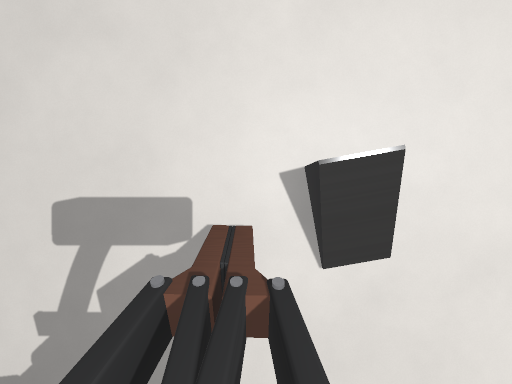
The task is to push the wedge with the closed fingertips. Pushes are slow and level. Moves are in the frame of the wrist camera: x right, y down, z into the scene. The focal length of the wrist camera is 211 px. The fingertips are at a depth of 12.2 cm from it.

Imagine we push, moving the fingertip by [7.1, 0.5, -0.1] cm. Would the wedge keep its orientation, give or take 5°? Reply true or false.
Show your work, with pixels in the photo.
The push goes from [233, 241] to [357, 251].
In the photo, it goes mostly right.
The center of mass is at [351, 198].
The push's line passes below the center of mass.
Pushing right, below the center of mass, turns it counterclockwise.
Answer: false
